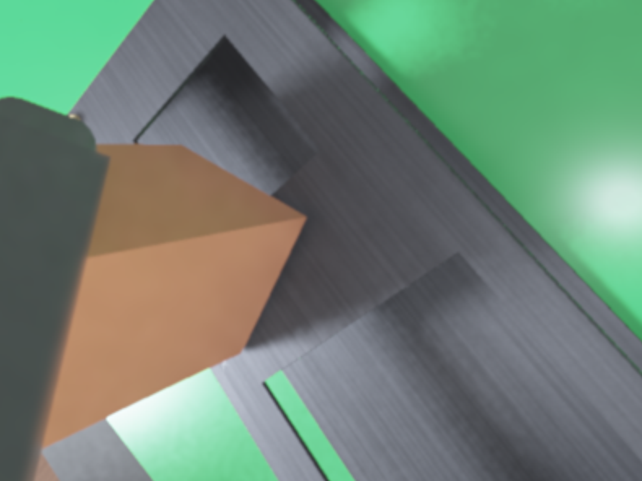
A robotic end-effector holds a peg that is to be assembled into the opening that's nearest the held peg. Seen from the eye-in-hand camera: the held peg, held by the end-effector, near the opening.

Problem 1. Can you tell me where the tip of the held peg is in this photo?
(210, 246)

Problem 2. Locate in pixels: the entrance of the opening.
(215, 144)

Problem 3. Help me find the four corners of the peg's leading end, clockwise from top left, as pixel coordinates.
(181, 144), (306, 217), (241, 353), (135, 268)

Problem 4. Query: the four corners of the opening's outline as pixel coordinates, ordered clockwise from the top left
(224, 34), (321, 150), (207, 251), (132, 140)

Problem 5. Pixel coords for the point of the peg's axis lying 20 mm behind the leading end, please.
(163, 256)

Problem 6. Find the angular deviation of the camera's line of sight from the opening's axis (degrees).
32

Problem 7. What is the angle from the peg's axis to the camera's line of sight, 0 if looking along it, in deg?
36

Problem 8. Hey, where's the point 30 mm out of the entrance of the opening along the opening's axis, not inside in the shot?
(147, 138)

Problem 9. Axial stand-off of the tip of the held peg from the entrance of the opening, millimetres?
1.9 mm

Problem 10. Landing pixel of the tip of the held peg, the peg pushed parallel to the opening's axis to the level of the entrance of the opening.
(214, 245)

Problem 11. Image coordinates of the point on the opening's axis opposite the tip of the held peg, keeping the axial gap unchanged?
(211, 144)

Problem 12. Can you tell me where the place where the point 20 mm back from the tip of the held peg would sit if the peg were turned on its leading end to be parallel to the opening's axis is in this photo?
(167, 252)

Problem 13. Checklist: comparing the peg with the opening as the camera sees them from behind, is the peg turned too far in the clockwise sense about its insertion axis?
No

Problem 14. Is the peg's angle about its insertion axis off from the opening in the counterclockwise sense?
Yes.

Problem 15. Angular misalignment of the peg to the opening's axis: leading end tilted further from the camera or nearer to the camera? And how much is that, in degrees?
3 degrees nearer

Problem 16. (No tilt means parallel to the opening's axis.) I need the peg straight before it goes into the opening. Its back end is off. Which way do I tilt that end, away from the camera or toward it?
Toward the camera.

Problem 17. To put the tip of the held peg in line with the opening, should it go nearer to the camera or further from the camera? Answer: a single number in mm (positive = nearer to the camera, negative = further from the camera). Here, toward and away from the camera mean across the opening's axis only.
+1.3

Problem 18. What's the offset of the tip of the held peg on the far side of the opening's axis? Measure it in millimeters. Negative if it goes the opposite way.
+1.3
